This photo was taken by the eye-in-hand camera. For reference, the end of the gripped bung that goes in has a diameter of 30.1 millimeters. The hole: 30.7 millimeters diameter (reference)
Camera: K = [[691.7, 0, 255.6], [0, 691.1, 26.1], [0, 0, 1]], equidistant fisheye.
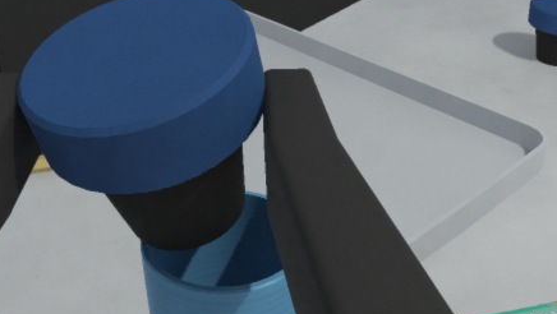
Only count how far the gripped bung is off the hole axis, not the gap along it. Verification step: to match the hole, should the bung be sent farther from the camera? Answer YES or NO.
NO
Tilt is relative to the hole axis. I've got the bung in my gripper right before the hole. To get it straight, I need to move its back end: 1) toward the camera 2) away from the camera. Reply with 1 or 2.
2
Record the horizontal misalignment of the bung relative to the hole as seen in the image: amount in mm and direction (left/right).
7 mm left
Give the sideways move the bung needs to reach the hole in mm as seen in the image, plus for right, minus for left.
+7 mm
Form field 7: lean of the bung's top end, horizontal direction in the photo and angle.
Left, 11°
